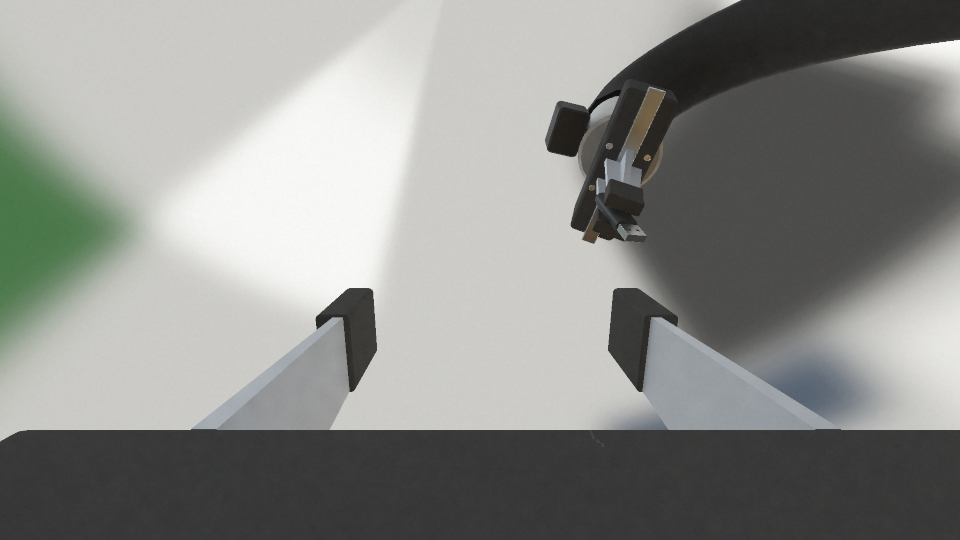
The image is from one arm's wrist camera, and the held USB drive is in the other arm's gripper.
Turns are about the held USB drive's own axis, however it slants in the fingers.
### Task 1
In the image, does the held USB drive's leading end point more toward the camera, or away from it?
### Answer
Toward
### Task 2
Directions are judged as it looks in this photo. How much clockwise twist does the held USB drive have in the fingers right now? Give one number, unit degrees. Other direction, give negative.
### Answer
-2
